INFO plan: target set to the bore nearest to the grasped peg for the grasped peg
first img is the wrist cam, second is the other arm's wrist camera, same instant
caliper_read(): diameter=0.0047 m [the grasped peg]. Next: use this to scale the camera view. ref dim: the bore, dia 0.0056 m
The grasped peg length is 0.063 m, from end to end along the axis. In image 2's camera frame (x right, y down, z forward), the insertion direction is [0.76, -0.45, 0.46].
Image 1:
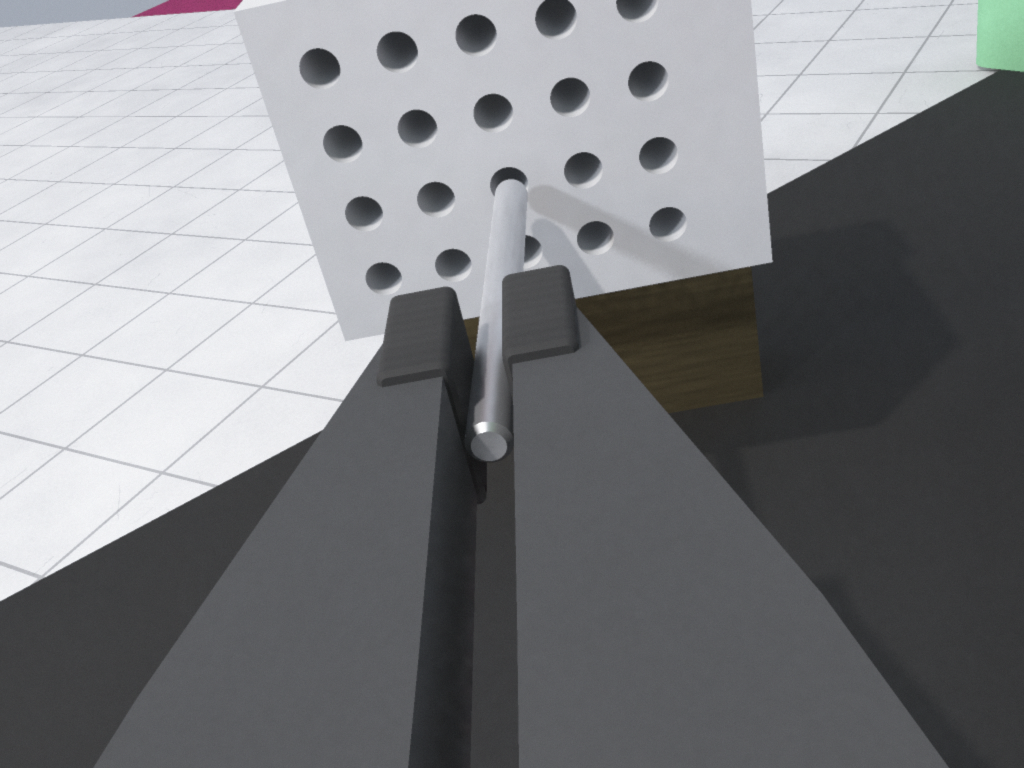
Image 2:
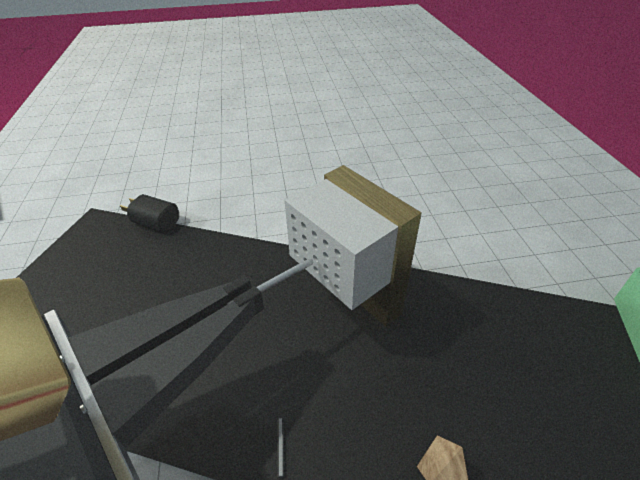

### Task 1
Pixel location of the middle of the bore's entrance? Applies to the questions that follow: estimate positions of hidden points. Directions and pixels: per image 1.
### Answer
(509, 185)

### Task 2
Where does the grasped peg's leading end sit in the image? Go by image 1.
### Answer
(511, 193)

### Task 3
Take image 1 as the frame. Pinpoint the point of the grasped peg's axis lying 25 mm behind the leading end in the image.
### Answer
(504, 269)

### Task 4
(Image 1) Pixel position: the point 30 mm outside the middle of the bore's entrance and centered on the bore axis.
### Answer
(511, 279)

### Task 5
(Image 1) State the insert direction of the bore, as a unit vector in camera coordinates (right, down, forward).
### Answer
[-0.01, -0.54, 0.84]

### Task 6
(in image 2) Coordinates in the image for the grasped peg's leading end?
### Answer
(311, 260)

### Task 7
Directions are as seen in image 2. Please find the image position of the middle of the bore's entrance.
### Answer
(315, 258)

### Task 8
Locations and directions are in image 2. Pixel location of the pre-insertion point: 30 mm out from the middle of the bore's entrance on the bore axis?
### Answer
(279, 280)

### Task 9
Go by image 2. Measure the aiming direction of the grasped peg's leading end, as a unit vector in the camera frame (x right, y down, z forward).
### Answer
[0.79, -0.41, 0.46]

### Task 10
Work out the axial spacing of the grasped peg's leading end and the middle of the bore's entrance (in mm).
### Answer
3 mm

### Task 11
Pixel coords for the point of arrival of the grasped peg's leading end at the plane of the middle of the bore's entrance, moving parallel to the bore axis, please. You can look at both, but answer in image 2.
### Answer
(315, 258)

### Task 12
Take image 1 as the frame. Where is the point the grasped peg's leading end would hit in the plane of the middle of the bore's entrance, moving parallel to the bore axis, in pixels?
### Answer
(511, 184)

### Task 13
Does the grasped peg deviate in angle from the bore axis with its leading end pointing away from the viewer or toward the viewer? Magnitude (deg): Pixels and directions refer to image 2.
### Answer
toward, 0.1°

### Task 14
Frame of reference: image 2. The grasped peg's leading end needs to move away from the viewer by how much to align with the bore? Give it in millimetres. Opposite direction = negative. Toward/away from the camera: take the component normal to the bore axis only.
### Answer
0

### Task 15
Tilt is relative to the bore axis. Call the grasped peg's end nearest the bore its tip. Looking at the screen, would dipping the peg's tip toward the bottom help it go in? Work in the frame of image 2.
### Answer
No

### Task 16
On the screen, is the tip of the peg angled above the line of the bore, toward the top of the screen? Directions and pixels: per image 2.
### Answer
No
